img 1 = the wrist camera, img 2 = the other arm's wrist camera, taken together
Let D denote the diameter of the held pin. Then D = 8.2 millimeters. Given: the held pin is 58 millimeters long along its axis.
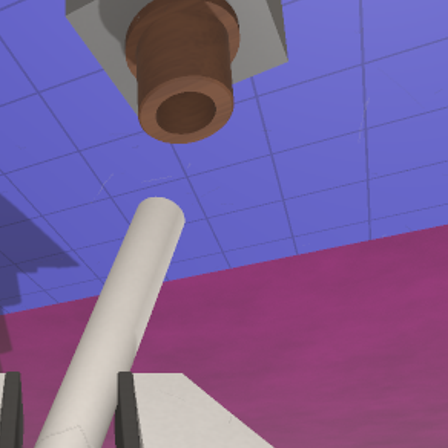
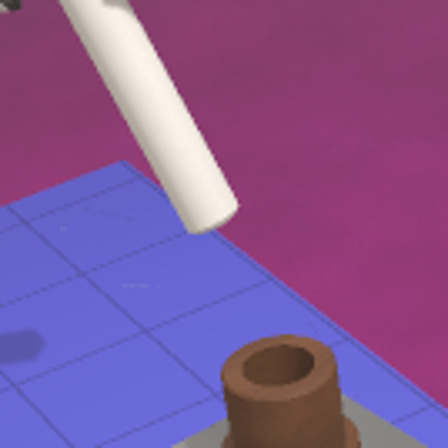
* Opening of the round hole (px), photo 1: [185, 113]
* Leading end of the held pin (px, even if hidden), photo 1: [161, 214]
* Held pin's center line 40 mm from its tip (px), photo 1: [83, 408]
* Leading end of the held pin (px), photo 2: [215, 222]
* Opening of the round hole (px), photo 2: [278, 365]
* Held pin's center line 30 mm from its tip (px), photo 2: [113, 36]
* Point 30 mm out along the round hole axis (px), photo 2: [252, 187]
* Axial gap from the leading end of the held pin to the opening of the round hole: 23.3 mm
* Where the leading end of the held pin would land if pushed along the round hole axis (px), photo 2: [237, 357]
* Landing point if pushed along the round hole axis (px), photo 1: [156, 98]
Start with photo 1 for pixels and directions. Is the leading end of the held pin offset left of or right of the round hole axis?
Left
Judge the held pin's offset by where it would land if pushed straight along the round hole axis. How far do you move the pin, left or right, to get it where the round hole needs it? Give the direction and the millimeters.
5.0 mm right
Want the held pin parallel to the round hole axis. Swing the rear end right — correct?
Yes
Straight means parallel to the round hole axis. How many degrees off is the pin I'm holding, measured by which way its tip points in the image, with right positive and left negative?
16.4°
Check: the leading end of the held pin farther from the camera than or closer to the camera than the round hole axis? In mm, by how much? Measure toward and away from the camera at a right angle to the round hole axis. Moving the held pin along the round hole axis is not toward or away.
Closer, 4.8 mm
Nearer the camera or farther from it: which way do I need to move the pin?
Farther from it.
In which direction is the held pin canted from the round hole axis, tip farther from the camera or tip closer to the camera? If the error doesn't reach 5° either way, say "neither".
Farther
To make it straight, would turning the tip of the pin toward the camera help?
Yes
